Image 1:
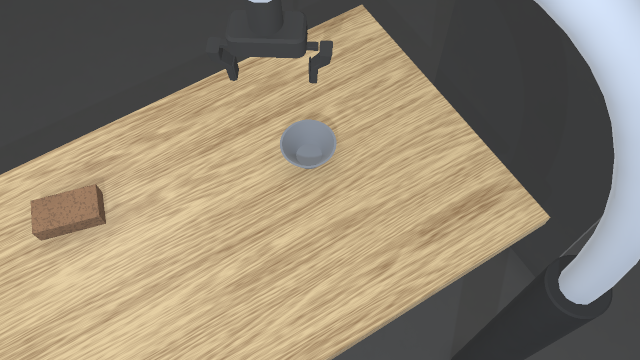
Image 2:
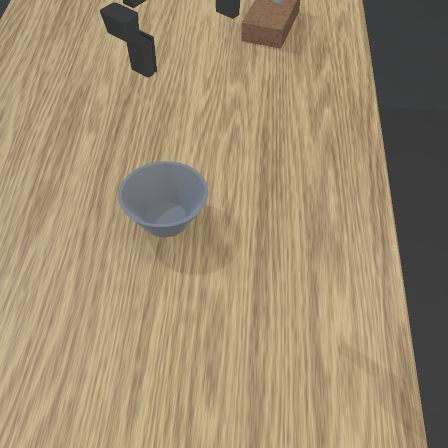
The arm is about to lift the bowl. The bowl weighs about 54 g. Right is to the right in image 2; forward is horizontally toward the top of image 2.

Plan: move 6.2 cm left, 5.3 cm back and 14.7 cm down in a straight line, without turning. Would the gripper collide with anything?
No.
